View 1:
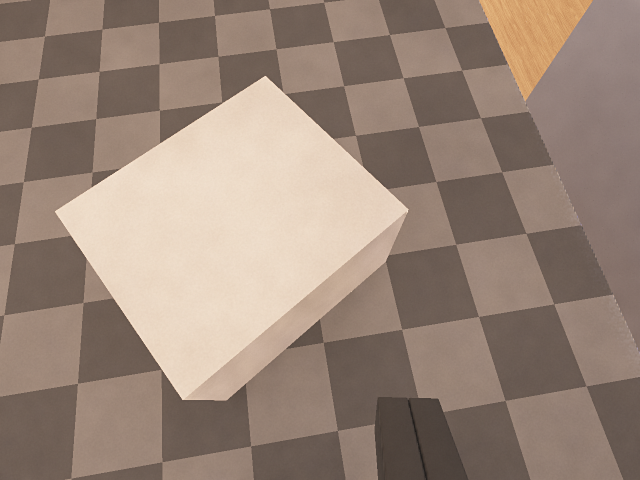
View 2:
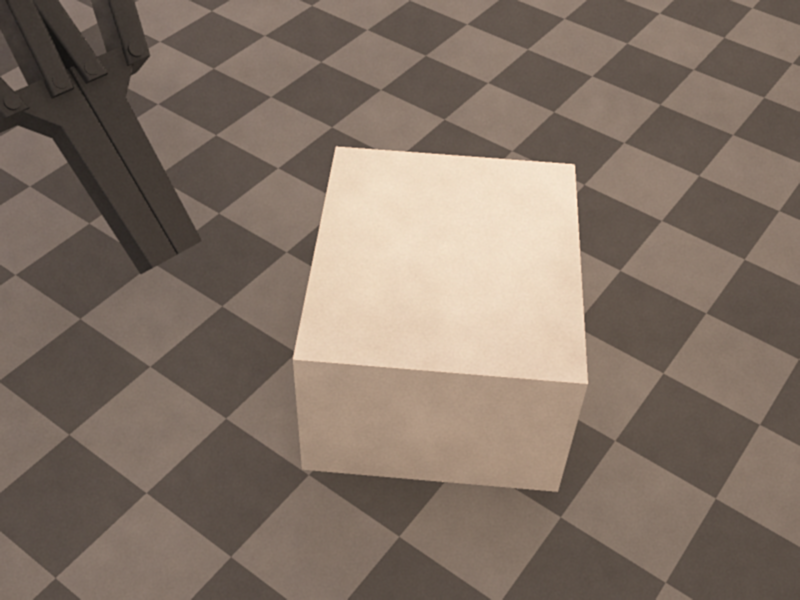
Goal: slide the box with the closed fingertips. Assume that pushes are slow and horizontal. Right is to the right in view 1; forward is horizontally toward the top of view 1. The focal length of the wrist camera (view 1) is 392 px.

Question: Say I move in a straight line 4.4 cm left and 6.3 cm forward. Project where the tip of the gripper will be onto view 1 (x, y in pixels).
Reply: [269, 226]

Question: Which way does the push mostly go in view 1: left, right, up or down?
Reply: up

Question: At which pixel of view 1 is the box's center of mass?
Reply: [245, 240]

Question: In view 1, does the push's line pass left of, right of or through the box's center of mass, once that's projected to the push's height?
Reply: Right of it

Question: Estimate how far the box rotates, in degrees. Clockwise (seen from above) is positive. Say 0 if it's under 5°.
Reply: -8
